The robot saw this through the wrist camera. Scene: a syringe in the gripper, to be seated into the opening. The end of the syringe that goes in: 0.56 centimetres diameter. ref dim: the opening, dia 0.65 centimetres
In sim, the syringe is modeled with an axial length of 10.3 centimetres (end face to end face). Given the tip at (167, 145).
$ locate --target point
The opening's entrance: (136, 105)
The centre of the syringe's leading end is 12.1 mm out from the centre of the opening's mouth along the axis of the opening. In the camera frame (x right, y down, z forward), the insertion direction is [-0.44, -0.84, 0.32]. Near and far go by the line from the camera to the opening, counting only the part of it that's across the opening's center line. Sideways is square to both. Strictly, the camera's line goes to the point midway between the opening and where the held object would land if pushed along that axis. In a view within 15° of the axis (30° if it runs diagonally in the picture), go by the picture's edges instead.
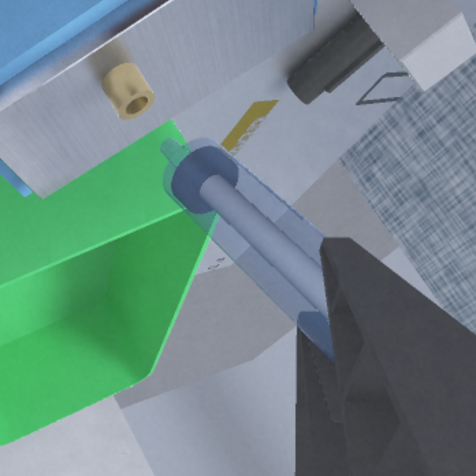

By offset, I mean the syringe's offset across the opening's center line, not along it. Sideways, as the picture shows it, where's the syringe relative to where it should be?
Too far right
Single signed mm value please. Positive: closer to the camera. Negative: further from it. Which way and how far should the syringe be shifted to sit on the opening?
4.7
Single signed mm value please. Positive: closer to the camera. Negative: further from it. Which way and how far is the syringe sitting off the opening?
-4.7
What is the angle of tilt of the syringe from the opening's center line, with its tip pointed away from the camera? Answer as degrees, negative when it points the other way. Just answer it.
17.8
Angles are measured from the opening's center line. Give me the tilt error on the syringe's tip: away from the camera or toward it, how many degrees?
Away from the camera, 17.8°
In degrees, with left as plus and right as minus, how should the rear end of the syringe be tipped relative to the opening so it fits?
+10.6°
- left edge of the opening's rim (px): (126, 112)
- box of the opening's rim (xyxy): [125, 96, 147, 114]
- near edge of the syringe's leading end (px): (163, 140)
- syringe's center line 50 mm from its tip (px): (290, 261)
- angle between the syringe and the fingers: 27.3 degrees
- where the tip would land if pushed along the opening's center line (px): (145, 110)
